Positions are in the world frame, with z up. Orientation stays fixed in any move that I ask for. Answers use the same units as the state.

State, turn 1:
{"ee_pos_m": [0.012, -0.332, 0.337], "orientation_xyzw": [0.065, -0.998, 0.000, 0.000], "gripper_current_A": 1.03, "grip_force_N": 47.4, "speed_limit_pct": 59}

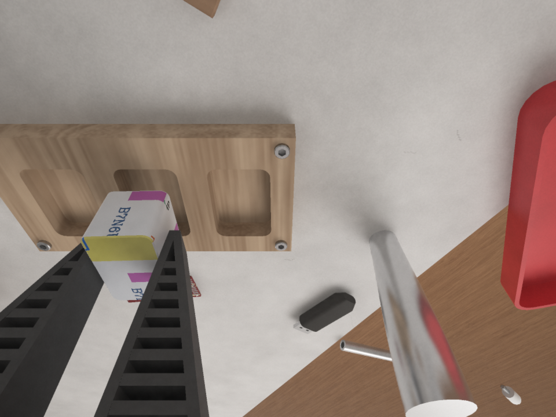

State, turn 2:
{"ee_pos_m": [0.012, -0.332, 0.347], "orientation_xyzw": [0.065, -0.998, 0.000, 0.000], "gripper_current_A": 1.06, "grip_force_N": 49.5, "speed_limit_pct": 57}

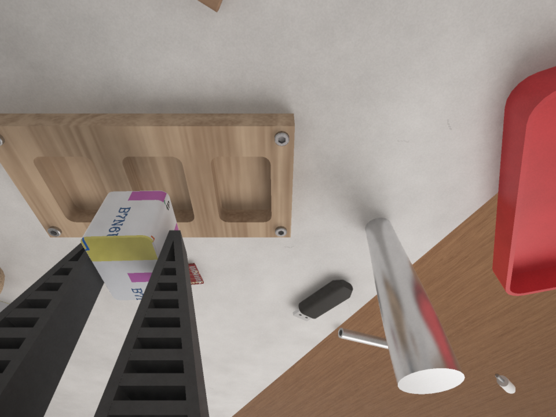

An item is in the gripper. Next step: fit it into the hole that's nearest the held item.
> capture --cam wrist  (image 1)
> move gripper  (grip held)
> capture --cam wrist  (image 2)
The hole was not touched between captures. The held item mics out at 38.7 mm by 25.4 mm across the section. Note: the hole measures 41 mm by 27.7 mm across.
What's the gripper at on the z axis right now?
0.347 m

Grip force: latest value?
49.5 N
